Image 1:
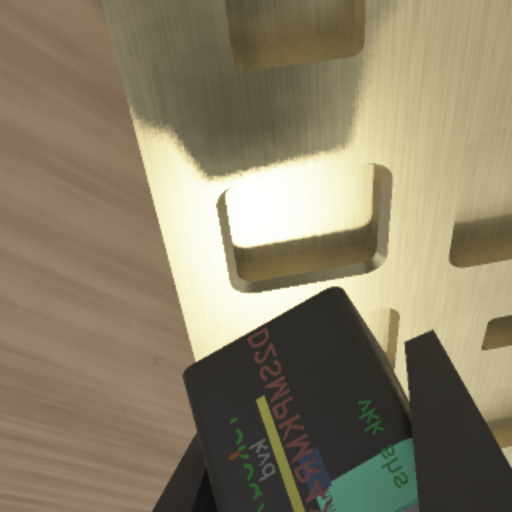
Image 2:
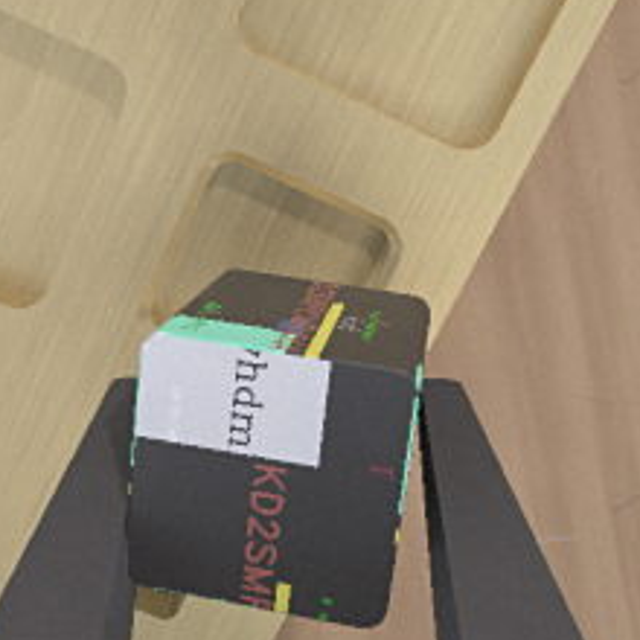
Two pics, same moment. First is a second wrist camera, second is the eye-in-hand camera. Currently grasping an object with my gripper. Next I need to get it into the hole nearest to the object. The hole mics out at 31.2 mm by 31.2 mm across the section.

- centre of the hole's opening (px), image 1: [308, 233]
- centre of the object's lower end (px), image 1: [290, 361]
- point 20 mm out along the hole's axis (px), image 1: [327, 315]
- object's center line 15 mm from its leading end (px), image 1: [322, 442]
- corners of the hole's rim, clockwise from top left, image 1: [224, 192], [384, 167], [378, 266], [239, 291]
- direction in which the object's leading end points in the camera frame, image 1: [-0.37, -0.61, 0.70]
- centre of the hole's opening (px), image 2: [268, 282]
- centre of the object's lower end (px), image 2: [312, 384]
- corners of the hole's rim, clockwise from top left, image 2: [219, 155], [398, 237], [314, 402], [142, 326]
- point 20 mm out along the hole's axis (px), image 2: [264, 323]
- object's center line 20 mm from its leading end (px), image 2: [286, 437]
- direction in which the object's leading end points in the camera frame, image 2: [0.17, -0.19, 0.97]
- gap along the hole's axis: 29.1 mm
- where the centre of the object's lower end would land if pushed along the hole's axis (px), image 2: [309, 316]
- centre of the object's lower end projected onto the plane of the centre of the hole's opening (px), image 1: [266, 232]

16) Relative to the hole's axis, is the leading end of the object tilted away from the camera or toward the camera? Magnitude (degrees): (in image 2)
away, 3.9 degrees

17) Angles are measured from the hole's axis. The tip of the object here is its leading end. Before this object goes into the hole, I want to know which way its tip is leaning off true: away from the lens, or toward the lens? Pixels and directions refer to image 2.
Away from the lens

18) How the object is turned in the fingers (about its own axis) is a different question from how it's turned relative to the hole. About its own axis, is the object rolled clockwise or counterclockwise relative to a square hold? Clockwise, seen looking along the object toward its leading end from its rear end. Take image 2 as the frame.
clockwise

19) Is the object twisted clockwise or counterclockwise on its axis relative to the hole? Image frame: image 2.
counterclockwise

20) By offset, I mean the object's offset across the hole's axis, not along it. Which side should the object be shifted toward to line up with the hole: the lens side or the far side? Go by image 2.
the lens side

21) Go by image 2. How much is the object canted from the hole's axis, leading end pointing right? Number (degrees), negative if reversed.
9.4

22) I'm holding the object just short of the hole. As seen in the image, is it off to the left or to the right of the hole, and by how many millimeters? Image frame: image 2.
To the right, 6.8 mm

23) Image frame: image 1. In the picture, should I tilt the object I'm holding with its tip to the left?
No

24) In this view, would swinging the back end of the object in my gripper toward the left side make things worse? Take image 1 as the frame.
No
